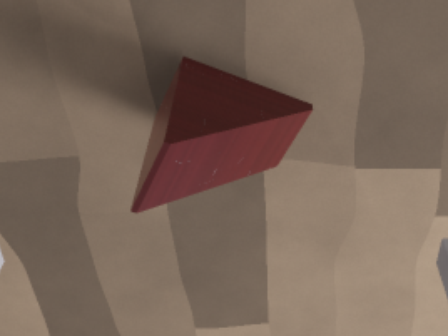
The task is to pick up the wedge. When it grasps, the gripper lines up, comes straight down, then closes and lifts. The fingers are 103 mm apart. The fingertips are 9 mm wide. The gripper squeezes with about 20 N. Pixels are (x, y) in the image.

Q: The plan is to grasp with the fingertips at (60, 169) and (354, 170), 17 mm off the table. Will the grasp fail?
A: Yes.
